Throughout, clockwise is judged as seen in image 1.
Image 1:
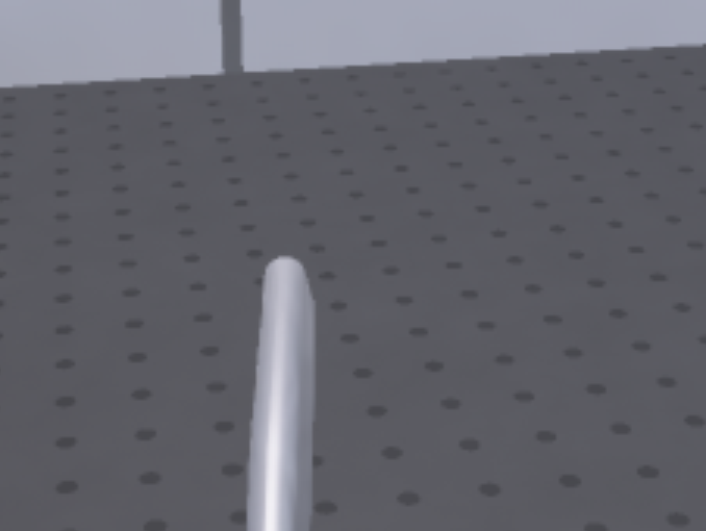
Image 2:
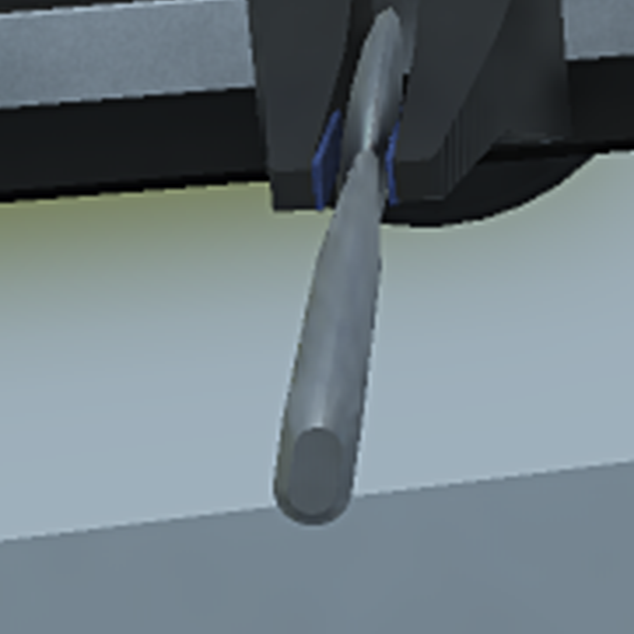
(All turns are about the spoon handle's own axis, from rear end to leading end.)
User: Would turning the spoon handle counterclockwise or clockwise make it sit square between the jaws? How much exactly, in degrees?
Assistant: Clockwise, 14°
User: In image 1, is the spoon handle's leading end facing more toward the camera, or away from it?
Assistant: Away
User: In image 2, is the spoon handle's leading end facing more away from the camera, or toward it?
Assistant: Toward
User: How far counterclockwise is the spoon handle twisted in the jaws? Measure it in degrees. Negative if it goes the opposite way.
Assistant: 14
